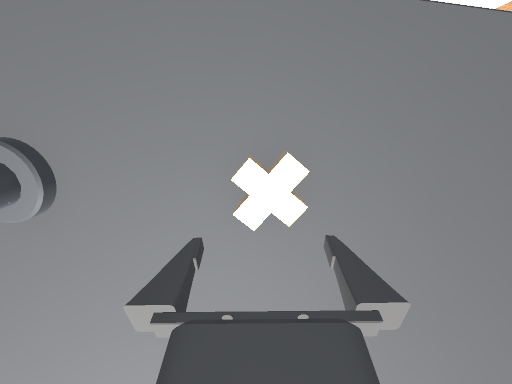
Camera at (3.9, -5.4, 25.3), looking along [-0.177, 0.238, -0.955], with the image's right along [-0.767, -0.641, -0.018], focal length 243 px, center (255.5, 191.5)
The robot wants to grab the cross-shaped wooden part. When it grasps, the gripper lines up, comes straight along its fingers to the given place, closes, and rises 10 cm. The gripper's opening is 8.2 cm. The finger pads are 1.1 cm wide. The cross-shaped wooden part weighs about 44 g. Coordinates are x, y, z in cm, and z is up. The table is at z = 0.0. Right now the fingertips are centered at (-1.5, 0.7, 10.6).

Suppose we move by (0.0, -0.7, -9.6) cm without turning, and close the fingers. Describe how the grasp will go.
It's held firmly, and lifts cleanly.

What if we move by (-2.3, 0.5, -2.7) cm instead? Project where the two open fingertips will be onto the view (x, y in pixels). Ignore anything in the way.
(230, 247) and (332, 245)

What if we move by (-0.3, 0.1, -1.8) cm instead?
(210, 234) and (320, 232)
